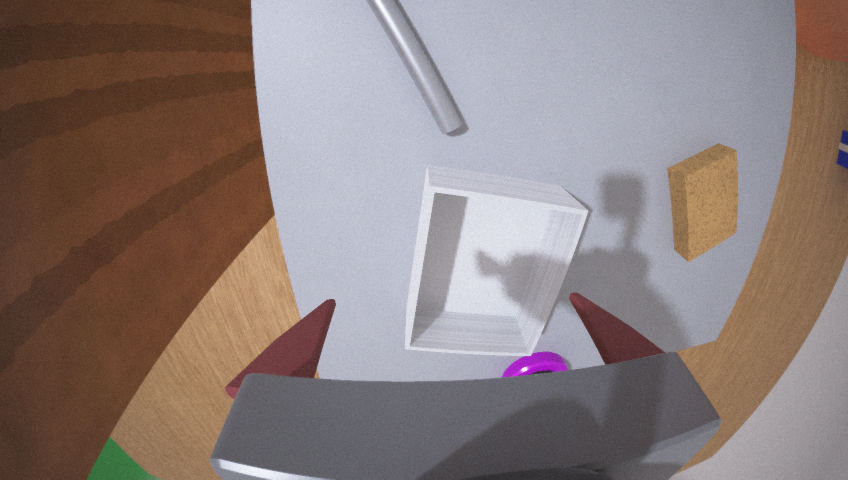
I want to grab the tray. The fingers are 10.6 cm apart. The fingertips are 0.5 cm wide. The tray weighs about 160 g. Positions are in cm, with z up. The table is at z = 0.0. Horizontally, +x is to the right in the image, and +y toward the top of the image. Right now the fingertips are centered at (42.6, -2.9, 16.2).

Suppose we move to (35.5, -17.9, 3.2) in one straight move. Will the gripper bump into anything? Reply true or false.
true
